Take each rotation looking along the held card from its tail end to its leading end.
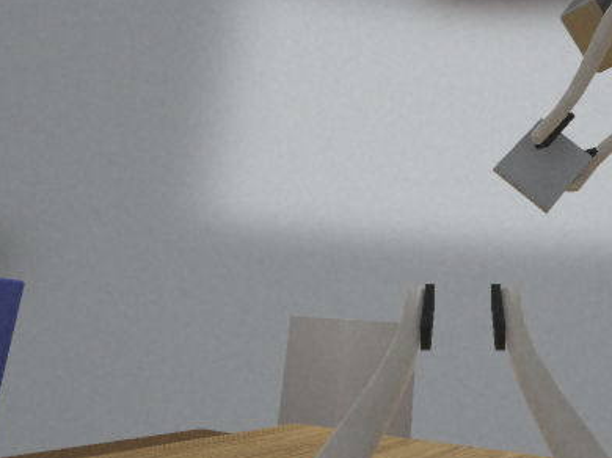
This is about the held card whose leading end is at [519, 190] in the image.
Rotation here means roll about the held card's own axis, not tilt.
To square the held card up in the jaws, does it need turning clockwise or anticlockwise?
Anticlockwise
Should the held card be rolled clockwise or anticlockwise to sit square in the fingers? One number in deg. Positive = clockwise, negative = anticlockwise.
-28.3
